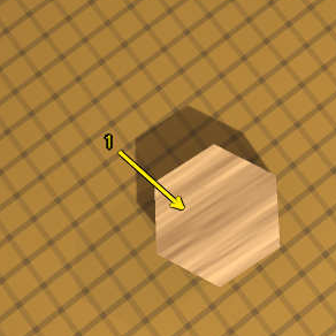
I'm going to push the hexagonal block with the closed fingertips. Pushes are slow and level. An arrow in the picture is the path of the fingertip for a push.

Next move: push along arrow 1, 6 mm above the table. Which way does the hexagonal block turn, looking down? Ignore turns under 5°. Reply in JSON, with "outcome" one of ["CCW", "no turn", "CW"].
{"outcome": "CCW"}
